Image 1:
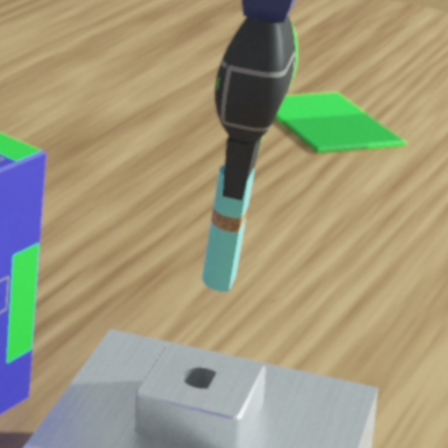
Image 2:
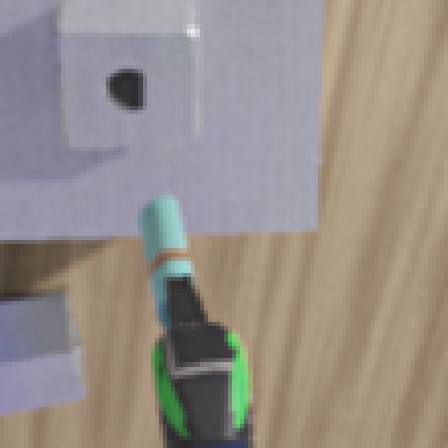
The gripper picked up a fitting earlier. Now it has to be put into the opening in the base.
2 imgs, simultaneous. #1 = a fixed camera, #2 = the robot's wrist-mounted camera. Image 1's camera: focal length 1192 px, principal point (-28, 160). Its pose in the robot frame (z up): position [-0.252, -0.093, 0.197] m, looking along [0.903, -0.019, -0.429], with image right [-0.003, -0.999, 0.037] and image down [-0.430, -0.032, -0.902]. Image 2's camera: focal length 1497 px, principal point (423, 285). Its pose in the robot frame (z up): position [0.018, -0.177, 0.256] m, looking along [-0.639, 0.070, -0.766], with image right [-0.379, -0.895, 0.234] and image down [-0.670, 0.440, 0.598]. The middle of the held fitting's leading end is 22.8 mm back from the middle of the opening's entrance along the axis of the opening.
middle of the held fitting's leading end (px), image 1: (220, 282)
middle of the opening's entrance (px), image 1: (201, 378)
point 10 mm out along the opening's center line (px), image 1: (203, 328)
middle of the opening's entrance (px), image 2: (129, 90)
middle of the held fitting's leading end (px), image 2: (163, 217)
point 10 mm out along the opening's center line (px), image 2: (129, 129)
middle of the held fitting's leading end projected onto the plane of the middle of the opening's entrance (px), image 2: (160, 123)
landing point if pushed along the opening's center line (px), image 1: (215, 399)
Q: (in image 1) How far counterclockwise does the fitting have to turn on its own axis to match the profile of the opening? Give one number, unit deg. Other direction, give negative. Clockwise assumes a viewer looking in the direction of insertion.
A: -4
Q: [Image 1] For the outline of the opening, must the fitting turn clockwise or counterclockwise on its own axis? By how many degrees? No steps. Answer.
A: clockwise, 4°
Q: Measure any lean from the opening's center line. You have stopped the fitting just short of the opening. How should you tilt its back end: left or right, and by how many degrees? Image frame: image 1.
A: Left, 6°
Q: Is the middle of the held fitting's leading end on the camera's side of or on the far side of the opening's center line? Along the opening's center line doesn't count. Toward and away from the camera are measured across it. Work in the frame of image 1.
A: camera's side
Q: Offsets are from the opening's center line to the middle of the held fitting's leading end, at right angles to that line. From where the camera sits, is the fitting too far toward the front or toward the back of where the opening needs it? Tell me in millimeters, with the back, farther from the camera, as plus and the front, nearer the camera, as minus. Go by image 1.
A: -6.2 mm
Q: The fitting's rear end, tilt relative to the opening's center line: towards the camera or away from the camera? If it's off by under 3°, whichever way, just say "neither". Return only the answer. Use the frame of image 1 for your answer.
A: neither
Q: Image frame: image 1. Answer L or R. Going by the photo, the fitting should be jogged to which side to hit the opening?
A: L
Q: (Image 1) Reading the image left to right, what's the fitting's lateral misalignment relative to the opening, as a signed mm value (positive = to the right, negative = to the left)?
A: +2.5 mm
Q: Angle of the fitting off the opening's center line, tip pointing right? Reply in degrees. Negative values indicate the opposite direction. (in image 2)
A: -6
